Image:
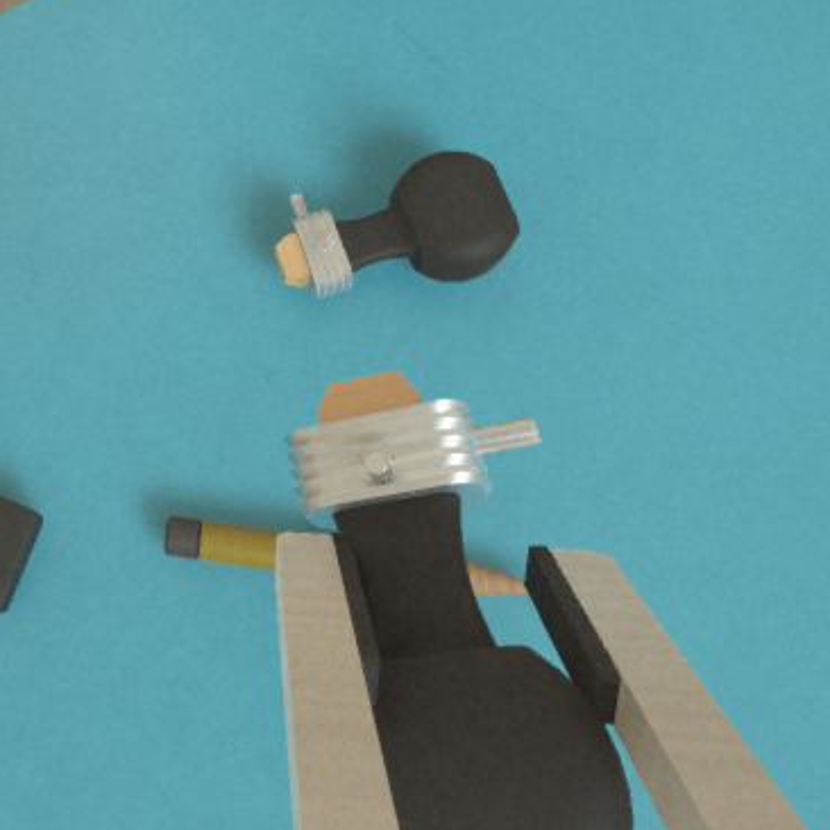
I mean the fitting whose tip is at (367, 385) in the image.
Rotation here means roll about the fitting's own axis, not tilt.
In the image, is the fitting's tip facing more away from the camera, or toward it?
away
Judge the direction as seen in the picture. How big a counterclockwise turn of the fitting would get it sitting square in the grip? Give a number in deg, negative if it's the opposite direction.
-19.8
